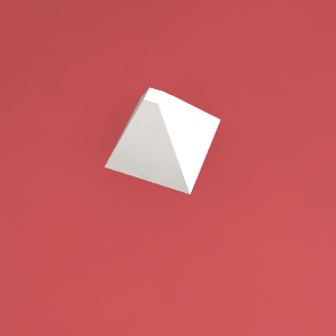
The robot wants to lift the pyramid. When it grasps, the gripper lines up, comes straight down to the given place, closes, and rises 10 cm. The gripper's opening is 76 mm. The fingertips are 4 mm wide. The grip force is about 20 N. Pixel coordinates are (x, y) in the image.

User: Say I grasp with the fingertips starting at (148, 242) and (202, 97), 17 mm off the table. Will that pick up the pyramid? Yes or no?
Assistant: No
